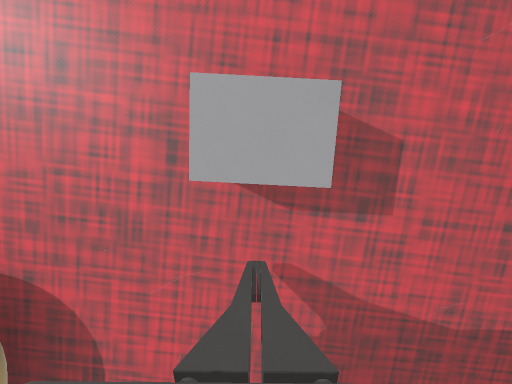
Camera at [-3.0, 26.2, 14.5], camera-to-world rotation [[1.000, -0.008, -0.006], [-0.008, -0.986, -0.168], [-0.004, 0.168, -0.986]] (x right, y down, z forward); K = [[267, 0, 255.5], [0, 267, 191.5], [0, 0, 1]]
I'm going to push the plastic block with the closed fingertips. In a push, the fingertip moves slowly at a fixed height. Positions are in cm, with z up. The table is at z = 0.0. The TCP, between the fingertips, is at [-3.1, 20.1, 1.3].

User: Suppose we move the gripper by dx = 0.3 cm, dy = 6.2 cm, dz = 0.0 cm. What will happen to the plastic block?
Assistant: It slides along with almost no turn.
